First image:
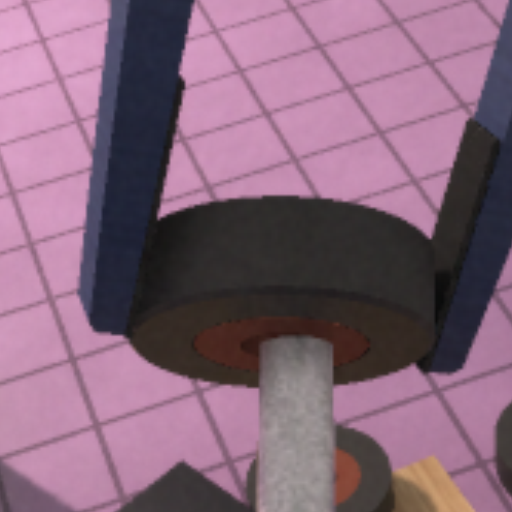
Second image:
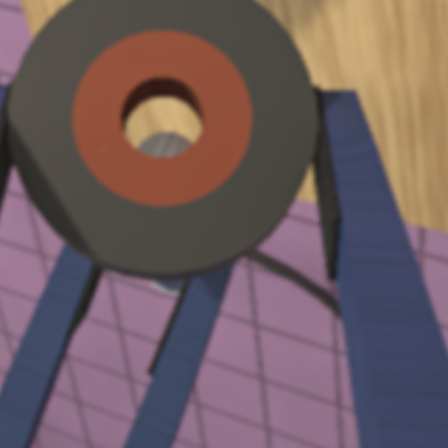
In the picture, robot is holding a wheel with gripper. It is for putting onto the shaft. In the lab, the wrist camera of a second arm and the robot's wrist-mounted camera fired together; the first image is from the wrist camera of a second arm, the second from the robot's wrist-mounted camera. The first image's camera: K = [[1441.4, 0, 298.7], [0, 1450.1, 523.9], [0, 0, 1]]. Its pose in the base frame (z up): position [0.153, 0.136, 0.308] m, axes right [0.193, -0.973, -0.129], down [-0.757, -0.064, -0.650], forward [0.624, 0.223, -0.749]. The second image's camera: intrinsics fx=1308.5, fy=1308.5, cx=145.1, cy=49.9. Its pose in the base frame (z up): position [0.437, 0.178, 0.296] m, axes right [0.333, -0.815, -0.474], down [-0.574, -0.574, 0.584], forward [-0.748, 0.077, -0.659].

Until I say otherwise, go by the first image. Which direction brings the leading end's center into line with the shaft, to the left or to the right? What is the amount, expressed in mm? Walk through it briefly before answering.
Leading end at [281, 346], shaft at [295, 348]
Gap along the axis ≈ 1.4 mm
Pushed straight on, it lands at [281, 356]
Its miss has a component of 14.5 px to the left
Scale that way ≈ 7.52 px/mm
Offset = 14.5 / 7.52 = 1.9 mm
=> 1.9 mm right

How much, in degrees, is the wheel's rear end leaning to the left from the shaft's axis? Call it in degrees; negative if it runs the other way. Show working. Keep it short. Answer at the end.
Leading end at [281, 346]
10 mm back along its center line: [281, 275]
If it were straight, that would be at [281, 275]
The difference has a component of 0.3 px to the right
At about 7.37 px/mm, that's 0.3 / 7.37 = 0.0 mm
Its rear end leans asin(0.0 / 10) = 0° that way
=> 0

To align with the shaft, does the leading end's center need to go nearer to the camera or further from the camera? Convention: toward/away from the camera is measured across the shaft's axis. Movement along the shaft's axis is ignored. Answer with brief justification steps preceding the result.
Leading end at [281, 346], shaft at [295, 348]
Gap along the axis ≈ 1.4 mm
Pushed straight on, it lands at [281, 356]
Its miss has a component of 8.3 px further from the camera
Scale that way ≈ 2.32 px/mm
Offset = 8.3 / 2.32 = 3.6 mm
=> Nearer
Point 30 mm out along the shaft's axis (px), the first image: [295, 135]
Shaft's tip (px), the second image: [166, 165]
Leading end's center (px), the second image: [163, 135]
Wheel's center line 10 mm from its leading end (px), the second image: [162, 120]
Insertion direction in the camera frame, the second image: [0.04, 0.27, 0.96]
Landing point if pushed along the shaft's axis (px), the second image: [163, 137]
